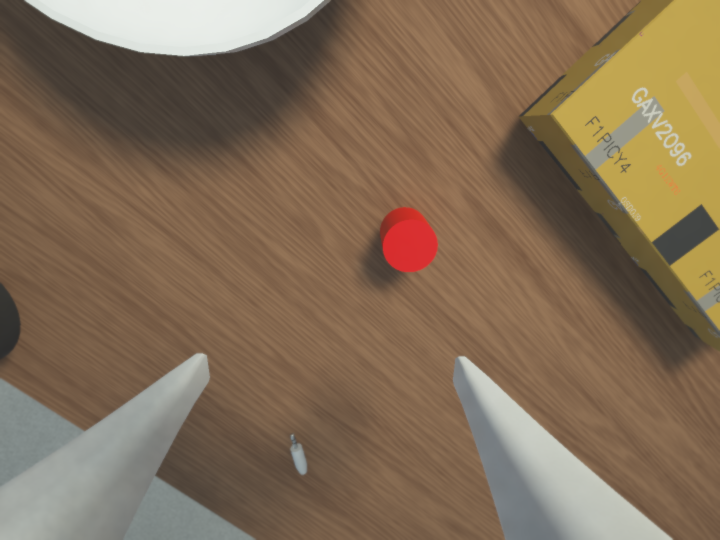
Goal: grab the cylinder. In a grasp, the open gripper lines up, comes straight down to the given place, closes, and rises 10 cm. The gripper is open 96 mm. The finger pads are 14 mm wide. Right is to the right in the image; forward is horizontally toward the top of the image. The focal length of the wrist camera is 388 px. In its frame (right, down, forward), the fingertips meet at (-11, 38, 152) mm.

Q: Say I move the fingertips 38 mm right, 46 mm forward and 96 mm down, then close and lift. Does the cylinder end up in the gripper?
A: No

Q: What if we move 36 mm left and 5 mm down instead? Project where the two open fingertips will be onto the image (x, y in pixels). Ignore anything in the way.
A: (122, 359) and (360, 362)

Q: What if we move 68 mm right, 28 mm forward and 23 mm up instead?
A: (389, 334) and (698, 338)
